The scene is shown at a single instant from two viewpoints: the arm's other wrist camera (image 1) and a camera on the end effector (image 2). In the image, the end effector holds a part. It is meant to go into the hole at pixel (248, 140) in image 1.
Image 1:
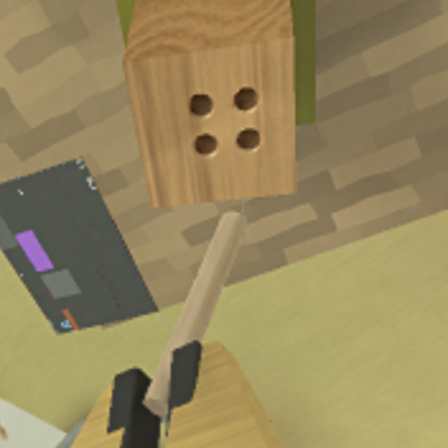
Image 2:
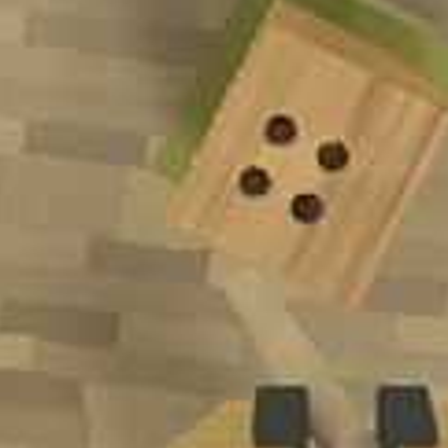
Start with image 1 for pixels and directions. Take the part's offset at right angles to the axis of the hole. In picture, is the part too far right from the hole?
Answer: No
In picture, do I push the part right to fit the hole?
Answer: Yes
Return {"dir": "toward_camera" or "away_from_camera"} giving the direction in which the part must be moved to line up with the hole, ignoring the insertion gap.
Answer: {"dir": "away_from_camera"}
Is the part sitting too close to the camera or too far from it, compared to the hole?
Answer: Too close
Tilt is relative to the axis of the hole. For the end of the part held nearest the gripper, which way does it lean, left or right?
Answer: left
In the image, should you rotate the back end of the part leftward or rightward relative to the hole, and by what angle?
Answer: Rightward, 16.4°
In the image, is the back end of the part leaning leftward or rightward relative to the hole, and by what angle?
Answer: Leftward, 16.4°
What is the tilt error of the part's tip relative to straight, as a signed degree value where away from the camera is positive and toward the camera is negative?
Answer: -8.6°
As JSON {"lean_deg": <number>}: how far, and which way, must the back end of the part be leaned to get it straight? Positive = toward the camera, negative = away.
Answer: {"lean_deg": 8.6}
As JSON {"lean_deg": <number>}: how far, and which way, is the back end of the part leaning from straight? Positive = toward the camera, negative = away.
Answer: {"lean_deg": -8.6}
